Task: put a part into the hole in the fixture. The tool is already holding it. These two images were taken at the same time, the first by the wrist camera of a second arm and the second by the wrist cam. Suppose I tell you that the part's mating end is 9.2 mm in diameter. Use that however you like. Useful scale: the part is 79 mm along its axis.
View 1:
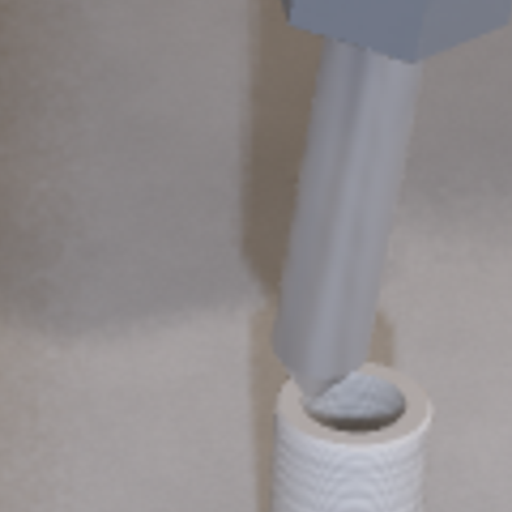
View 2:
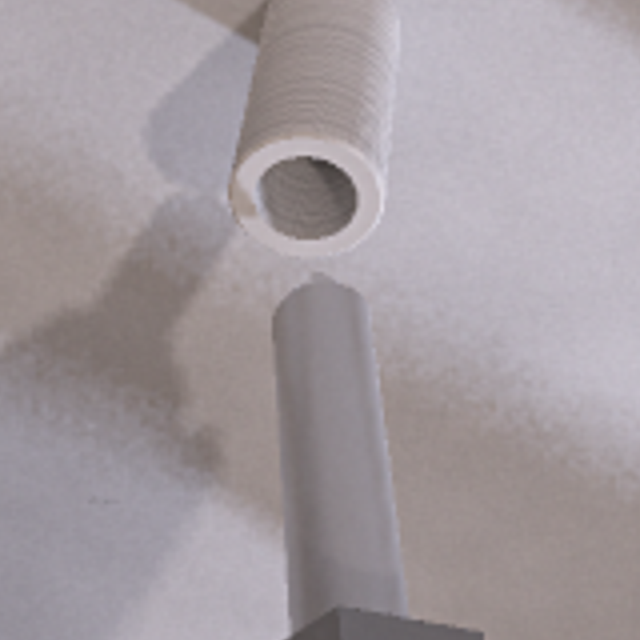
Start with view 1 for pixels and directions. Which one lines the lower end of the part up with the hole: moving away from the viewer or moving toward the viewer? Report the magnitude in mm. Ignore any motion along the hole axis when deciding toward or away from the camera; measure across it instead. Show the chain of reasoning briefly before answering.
View 1: tip at (311, 391), hole at (353, 402)
View 2: tip at (317, 280), hole at (306, 198)
Let g be the gap along the axis, d the offset away from view 1's camera, and s the offset to the right in view 1
s ≈ -4.1 mm
In view 1 it looks 0.8 mm out along the axis: 0.84 g + 0.55 d = 0.8
In view 2 it looks 2.3 mm across the axis (right is positive): -0.87 d + 0.49 s = 2.3
Solving: g = 4.2 mm, d = -5.0 mm
Final answer: 5.0 mm away

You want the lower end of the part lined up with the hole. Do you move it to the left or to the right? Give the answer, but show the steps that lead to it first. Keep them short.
Tip at (311, 391), hole at (353, 402)
Gap along the axis ≈ 4.2 mm
Pushed straight in, it lands at (308, 429)
Its miss has a component of 43.3 px to the left
Scale that way ≈ 10.54 px/mm
Offset = 43.3 / 10.54 = 4.1 mm
Final answer: Right

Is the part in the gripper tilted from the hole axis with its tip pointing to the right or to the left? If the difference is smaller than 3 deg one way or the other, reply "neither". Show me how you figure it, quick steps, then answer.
Tip at (311, 391)
30 mm back along its center line: (358, 132)
If it were straight, that would be at (328, 107)
The difference has a component of 32.1 px to the right
At about 11.14 px/mm, that's 32.1 / 11.14 = 2.9 mm
Its tail end leans asin(2.9 / 30) = 6° that way, so its tip points to the left
Final answer: Left

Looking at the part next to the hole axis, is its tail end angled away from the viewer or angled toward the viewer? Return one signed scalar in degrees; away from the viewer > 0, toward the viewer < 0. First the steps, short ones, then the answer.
Tip at (311, 391)
30 mm back along its center line: (358, 132)
If it were straight, that would be at (328, 107)
The difference has a component of 20.2 px toward the viewer
At about 5.34 px/mm, that's 20.2 / 5.34 = 3.8 mm
Its tail end leans asin(3.8 / 30) = 7° that way, so its tip points away from the viewer
Final answer: -7
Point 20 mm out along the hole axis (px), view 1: (366, 219)
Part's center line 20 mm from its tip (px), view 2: (332, 440)
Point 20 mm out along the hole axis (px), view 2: (282, 349)
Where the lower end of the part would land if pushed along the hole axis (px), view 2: (321, 250)

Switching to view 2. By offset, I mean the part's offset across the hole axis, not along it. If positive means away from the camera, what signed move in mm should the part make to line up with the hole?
-6.1 mm

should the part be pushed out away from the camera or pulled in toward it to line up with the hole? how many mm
pulled in toward the camera, 6.1 mm
